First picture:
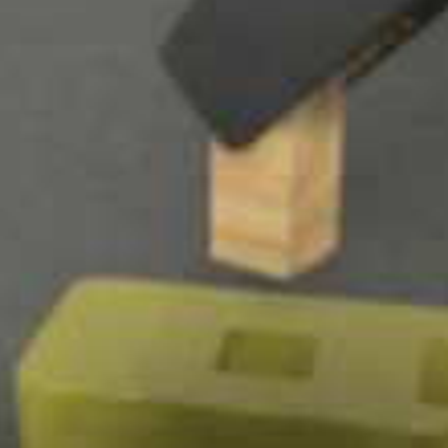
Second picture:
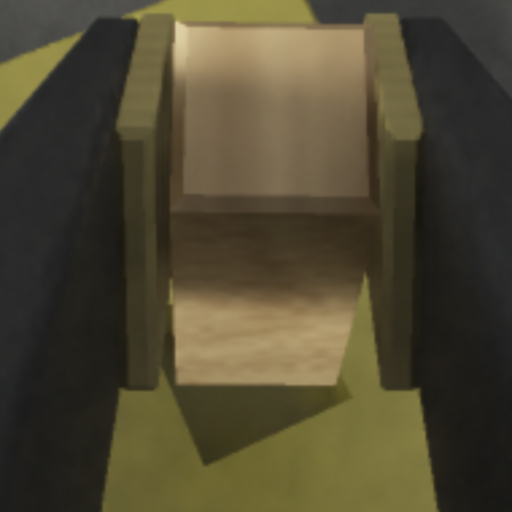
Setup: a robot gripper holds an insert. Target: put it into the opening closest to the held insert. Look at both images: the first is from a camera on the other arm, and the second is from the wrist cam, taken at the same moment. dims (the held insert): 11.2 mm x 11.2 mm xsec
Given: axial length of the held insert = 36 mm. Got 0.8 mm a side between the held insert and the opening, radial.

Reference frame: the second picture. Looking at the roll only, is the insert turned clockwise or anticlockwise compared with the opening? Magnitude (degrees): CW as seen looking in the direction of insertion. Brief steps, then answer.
Across its leading end, its midline runs from x=188, y=308 to x=323, y=310
Matched to the opening, that would run from x=194, y=336 to x=316, y=282
So it's rolled about 25° clockwise
Final answer: Clockwise, 25°
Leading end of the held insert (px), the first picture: x=274, y=257
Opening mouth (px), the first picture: x=267, y=352
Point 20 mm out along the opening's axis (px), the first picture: x=273, y=212
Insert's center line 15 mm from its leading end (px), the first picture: x=276, y=143
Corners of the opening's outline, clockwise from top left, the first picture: x=229, y=326, x=321, y=335, x=309, y=381, x=211, y=371
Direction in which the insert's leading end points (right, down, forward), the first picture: [0.03, 0.85, 0.52]
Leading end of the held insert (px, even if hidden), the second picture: x=256, y=309
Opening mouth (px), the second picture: x=245, y=357
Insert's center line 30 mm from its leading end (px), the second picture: x=271, y=150
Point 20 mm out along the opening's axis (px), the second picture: x=254, y=281
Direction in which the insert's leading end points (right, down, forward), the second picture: [-0.04, 0.50, 0.86]
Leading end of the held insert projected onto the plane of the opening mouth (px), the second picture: x=249, y=359
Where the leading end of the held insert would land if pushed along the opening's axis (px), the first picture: x=269, y=352

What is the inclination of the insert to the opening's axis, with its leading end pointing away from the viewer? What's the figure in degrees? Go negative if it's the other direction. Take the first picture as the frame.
0
